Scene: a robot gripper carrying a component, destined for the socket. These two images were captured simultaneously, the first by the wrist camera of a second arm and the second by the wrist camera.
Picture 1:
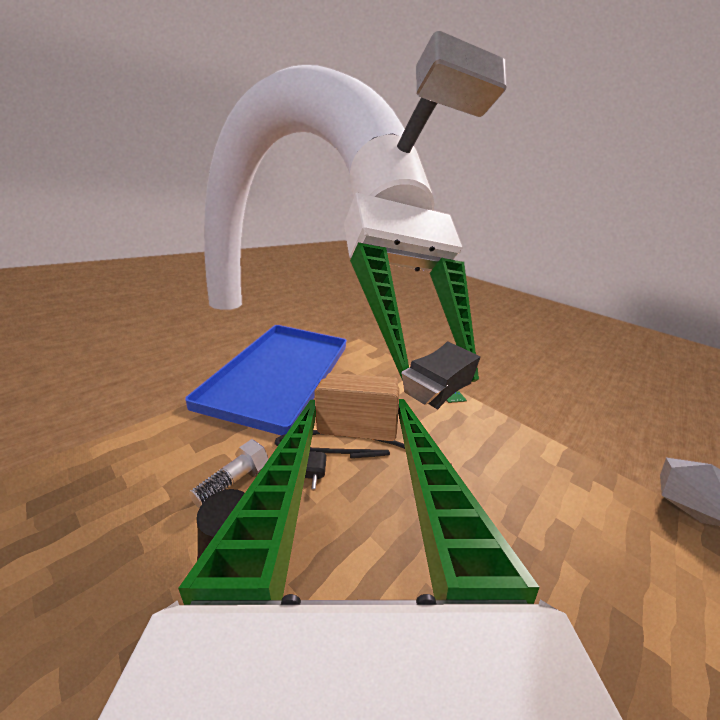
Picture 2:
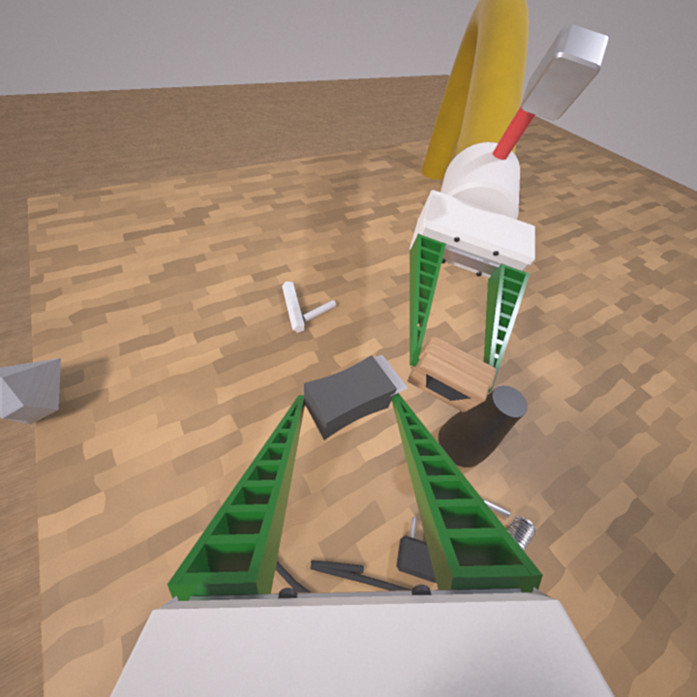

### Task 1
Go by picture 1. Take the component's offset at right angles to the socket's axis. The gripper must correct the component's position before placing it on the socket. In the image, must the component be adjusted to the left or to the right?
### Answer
To the left
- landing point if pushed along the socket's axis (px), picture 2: (398, 364)
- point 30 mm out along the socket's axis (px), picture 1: (368, 374)

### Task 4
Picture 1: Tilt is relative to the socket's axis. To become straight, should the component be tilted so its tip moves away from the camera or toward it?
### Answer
It should be tilted so its tip moves toward the camera.

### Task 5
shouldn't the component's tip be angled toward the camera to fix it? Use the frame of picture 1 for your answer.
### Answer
yes

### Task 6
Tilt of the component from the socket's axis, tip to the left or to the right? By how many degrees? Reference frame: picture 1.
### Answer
left, 33°

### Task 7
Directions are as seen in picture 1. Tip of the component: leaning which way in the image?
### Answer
Left
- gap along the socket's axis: 10 mm
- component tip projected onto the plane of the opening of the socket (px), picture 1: (416, 398)

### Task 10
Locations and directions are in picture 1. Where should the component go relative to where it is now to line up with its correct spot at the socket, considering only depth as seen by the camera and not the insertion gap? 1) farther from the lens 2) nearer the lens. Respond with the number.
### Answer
1
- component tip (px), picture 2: (392, 376)
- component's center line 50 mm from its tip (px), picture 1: (454, 365)

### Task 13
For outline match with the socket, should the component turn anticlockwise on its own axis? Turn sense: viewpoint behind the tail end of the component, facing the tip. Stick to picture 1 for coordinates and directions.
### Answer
no
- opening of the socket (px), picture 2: (443, 390)
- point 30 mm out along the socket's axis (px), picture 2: (428, 430)
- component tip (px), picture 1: (416, 390)
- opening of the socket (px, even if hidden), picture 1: (362, 395)
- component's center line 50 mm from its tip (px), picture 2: (324, 407)
